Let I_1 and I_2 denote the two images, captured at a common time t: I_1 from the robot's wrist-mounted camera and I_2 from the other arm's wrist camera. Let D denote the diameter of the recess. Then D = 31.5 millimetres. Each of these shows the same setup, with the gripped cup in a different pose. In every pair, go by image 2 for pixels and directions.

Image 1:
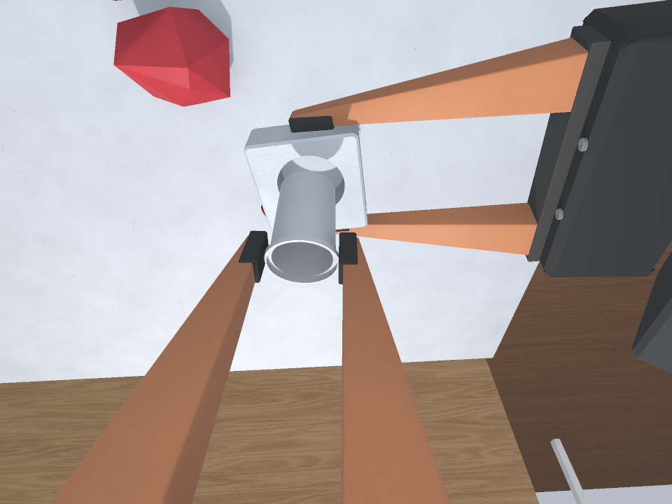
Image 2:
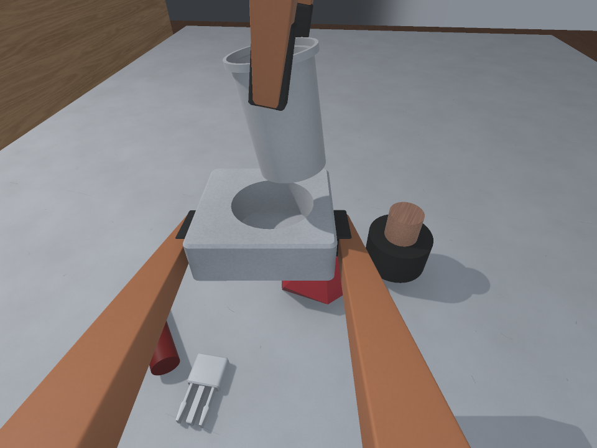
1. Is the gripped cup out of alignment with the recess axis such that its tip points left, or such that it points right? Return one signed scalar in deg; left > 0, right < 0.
-9
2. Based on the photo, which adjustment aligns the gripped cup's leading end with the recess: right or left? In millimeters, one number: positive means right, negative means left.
-8
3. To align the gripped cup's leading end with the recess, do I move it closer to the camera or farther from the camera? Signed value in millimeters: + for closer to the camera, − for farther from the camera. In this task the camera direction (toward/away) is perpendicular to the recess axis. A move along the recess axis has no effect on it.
-2
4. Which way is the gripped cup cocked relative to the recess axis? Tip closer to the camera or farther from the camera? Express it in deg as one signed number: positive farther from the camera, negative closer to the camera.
-2
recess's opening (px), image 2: (272, 202)
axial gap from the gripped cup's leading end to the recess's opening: 17 mm

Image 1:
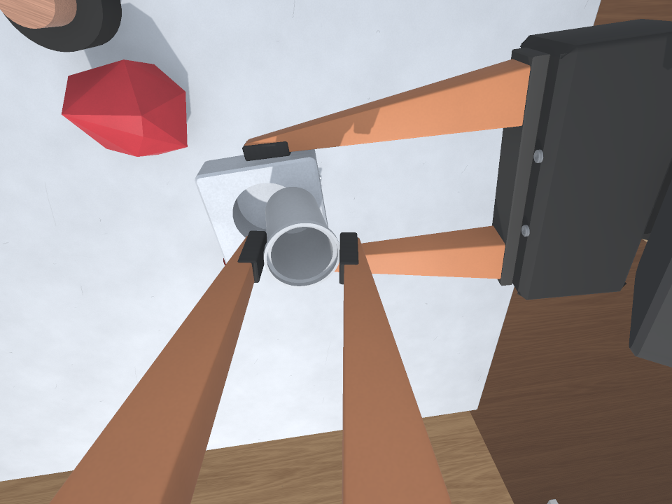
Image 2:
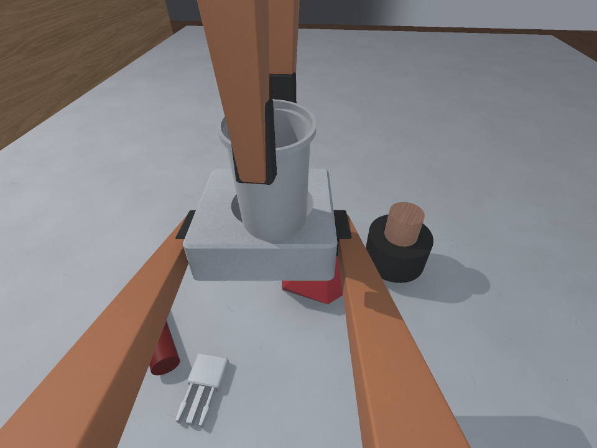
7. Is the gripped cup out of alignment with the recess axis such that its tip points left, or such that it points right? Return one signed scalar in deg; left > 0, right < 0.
0
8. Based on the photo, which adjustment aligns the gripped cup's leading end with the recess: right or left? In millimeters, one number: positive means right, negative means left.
0
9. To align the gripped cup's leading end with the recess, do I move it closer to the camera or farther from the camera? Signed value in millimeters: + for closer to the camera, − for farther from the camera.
-10
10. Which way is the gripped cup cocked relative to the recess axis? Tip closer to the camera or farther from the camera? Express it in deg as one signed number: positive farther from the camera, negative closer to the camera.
7
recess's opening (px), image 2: (272, 202)
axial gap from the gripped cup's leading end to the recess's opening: 2 mm

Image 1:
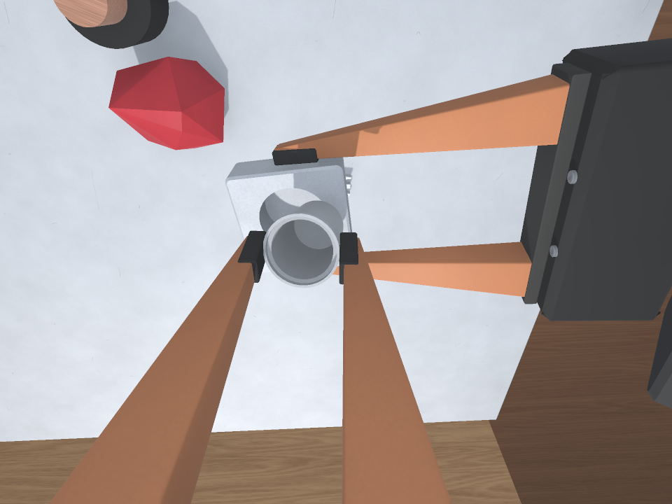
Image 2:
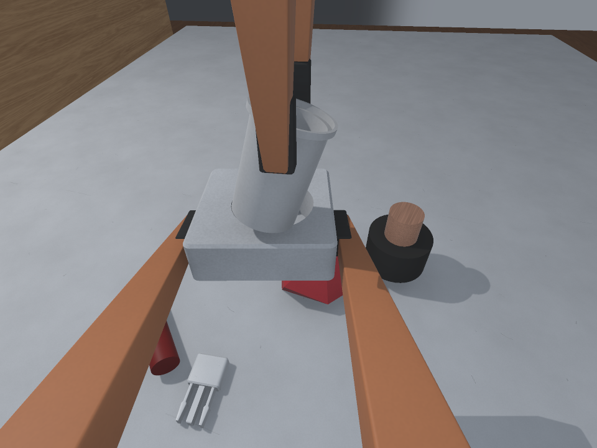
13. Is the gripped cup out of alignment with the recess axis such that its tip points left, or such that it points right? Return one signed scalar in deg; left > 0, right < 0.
18
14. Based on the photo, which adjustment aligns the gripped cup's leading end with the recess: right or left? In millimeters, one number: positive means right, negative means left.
3
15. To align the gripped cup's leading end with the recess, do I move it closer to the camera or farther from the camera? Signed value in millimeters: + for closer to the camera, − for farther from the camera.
-10
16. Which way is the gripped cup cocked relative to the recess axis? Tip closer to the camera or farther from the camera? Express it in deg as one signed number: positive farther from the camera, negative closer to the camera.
-1
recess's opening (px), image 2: (272, 202)
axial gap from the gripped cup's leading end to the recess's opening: 4 mm

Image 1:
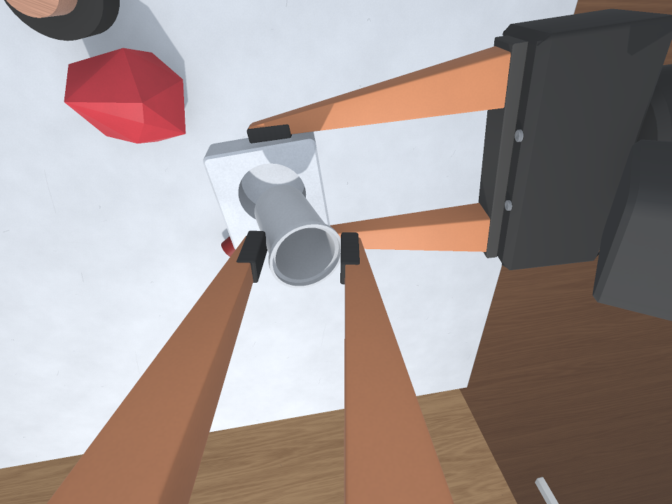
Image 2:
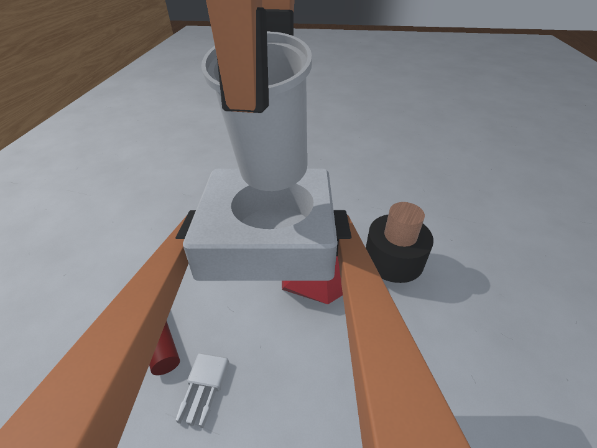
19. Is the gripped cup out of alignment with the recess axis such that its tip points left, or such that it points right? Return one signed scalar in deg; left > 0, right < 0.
-4
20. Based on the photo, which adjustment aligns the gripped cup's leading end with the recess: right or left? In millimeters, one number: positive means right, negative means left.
-1
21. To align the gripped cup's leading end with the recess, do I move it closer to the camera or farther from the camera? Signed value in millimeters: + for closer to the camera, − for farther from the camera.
-5
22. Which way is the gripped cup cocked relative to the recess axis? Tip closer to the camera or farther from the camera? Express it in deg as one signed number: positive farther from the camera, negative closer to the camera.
15
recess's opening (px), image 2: (272, 202)
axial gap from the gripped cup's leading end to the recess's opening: 19 mm
